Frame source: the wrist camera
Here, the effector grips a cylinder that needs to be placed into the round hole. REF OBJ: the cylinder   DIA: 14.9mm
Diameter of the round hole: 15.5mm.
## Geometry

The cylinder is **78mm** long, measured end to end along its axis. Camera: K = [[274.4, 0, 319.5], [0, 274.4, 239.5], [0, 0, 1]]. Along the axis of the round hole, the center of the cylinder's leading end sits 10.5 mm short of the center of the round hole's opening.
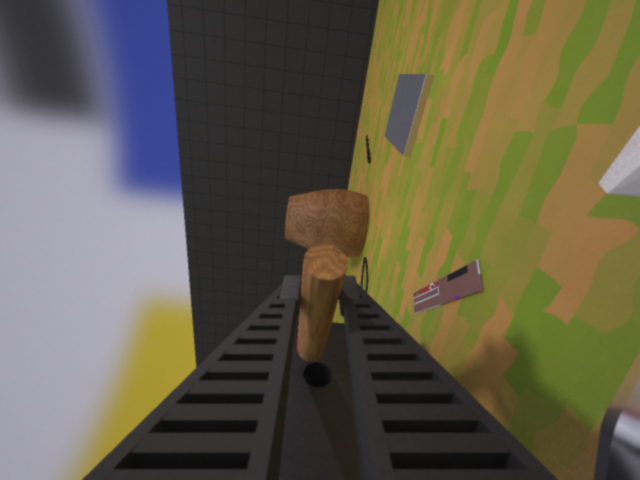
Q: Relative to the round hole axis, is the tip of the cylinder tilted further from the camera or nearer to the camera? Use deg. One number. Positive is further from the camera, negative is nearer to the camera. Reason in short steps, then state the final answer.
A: If it were straight, the cylinder would be seen about 43° from end-on
It's seen about 21° from end-on
Its rear end leans 43 - 21 = 22° nearer to the camera, so its tip points further from the camera
So: 22
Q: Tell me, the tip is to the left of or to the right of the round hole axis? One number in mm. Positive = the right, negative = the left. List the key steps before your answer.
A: Tip at [310, 347], round hole at [317, 374]
Gap along the axis ≈ 10.5 mm
Pushed straight in, it lands at [308, 360]
Its miss has a component of 10.7 px to the left
Scale that way ≈ 1.82 px/mm
Offset = 10.7 / 1.82 = 5.9 mm
So: -5.9
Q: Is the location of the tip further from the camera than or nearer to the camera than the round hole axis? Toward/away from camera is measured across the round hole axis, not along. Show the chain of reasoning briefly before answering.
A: Tip at [310, 347], round hole at [317, 374]
Gap along the axis ≈ 10.5 mm
Pushed straight in, it lands at [308, 360]
Its miss has a component of 11.4 px further from the camera
Scale that way ≈ 1.54 px/mm
Offset = 11.4 / 1.54 = 7.4 mm
So: Further
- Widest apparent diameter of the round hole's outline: 29 px
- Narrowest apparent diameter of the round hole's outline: 25 px
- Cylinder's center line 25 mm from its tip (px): [314, 327]
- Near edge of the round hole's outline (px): [315, 387]
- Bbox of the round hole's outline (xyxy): [303, 362, 331, 387]
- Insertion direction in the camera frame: [-0.12, 0.89, 0.43]
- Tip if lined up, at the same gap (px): [319, 360]
